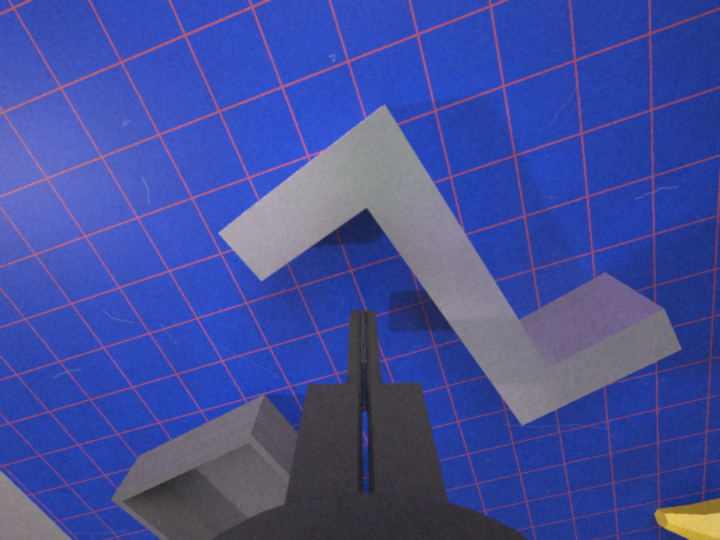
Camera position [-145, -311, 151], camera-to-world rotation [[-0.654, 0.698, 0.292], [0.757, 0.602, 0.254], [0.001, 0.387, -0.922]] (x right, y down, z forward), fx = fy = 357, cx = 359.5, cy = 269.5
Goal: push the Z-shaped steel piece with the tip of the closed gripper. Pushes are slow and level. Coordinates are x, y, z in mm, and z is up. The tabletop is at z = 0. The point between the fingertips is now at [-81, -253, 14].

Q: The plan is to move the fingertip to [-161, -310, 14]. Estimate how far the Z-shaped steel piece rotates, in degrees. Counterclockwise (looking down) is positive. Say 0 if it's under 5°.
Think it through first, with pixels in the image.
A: The push goes from [363, 329] to [391, 84].
In the image, it goes mostly up.
The center of mass is at [454, 276].
The push's line passes left of the center of mass.
Pushing up, left of the center of mass, turns it clockwise.
Answer: -24
